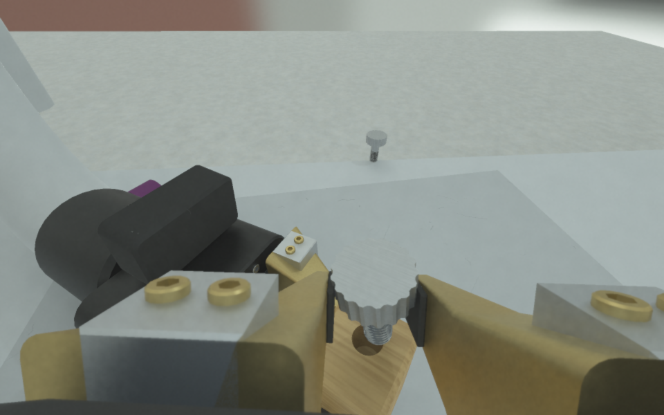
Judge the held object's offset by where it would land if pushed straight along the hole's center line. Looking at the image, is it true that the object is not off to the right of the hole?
No

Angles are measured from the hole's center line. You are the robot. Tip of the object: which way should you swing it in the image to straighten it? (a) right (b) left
b

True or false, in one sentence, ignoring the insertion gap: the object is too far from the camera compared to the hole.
True, it is too far from the camera.
